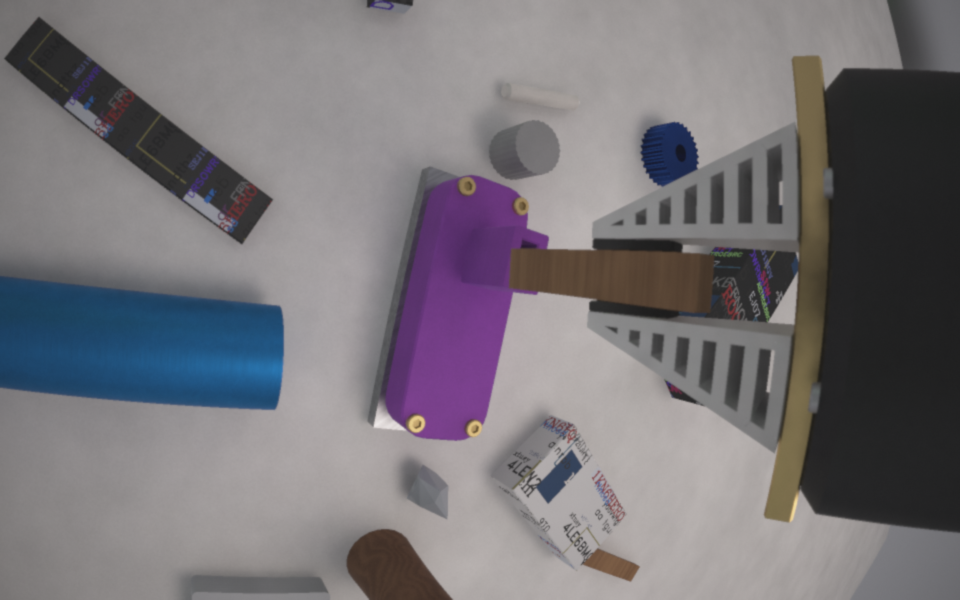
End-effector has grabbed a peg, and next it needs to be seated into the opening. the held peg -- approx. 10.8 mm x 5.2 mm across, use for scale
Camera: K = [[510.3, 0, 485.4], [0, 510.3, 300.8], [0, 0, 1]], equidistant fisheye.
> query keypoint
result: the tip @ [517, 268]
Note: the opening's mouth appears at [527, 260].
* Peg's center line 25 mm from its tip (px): [578, 273]
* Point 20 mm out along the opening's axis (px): [571, 261]
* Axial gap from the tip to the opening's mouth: 8 mm
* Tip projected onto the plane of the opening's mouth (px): [501, 267]
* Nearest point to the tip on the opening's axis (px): [543, 260]
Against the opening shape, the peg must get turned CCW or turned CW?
CW
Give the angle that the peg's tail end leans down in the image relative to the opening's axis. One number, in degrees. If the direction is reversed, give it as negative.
1
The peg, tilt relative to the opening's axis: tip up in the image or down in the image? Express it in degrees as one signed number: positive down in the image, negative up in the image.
-1
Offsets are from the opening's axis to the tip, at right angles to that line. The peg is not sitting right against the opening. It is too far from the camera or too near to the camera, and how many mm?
Too near to the camera, by 9 mm.
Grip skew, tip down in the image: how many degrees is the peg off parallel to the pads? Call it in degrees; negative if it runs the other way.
-1
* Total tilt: 1°
